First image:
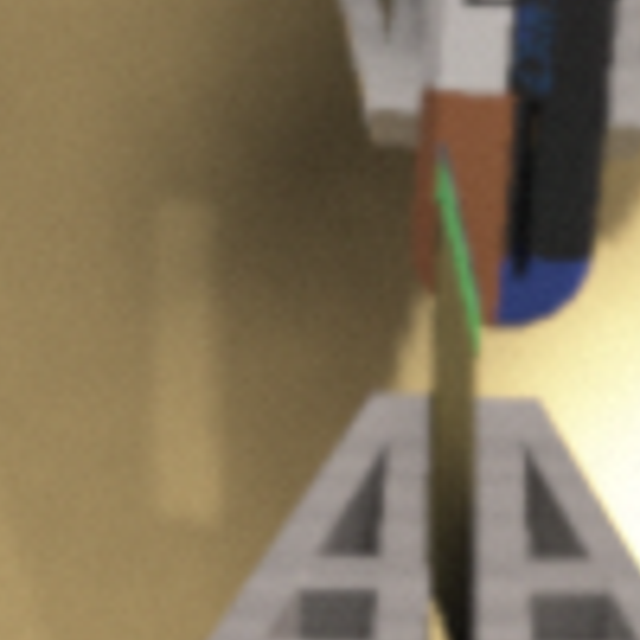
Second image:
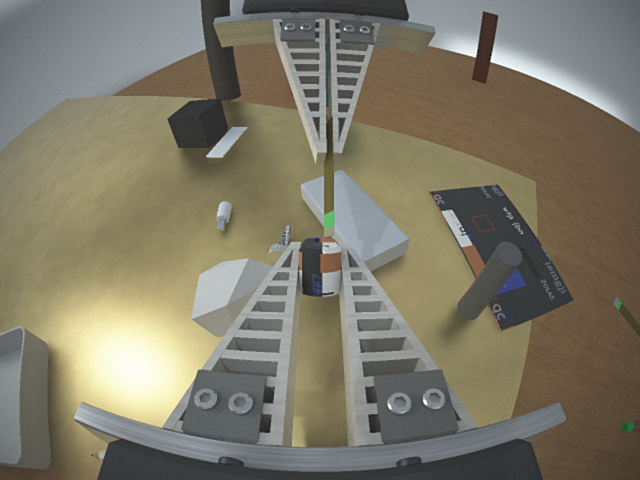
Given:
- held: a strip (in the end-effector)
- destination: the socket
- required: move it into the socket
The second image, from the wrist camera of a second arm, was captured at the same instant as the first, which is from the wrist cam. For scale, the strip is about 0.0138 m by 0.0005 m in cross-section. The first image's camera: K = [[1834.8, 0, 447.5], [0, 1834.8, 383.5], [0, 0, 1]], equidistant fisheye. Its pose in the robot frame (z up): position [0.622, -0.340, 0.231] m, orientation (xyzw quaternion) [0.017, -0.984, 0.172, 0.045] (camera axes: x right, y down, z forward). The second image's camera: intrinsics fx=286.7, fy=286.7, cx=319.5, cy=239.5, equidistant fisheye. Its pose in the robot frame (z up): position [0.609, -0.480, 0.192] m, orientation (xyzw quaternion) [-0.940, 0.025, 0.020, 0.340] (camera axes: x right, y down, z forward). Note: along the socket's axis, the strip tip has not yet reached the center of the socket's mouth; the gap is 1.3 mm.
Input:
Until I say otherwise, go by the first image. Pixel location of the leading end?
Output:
[459, 217]

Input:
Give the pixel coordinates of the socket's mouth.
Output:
[525, 190]

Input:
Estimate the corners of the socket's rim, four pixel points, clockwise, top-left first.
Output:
[525, 102], [539, 103], [525, 276], [511, 275]

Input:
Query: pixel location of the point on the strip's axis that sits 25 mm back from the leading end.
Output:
[456, 390]

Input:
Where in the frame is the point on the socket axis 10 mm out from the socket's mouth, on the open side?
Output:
[529, 231]

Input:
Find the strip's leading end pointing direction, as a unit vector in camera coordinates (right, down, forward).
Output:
[0.01, -0.55, 0.84]

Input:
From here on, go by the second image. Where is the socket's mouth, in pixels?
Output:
[316, 240]

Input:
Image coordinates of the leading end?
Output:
[329, 236]

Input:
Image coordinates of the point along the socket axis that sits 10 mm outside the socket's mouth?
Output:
[316, 215]

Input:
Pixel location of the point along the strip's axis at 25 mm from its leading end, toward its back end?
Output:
[328, 178]

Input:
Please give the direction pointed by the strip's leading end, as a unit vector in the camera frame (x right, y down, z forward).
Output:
[0.00, 1.00, -0.05]

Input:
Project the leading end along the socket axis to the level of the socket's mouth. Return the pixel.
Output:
[329, 239]

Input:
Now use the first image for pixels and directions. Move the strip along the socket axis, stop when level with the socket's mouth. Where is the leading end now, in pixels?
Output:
[459, 212]

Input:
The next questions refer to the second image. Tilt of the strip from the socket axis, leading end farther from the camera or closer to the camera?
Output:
closer

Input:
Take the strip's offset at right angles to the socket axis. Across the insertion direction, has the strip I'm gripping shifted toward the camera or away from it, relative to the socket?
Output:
It has shifted away from the camera.

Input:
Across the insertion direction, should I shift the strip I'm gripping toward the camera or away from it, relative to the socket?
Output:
I should shift it toward the camera.

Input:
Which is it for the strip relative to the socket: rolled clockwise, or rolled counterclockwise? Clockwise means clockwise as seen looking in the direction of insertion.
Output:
counterclockwise

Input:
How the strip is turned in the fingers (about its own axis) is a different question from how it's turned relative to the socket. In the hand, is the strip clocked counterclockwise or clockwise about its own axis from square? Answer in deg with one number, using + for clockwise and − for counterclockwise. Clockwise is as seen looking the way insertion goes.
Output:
-12

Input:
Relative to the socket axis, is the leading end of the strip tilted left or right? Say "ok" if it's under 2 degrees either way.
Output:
ok

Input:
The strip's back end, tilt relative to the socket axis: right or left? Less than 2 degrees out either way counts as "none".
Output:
none

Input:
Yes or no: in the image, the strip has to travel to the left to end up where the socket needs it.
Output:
Yes

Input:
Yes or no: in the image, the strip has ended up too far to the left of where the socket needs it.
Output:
No
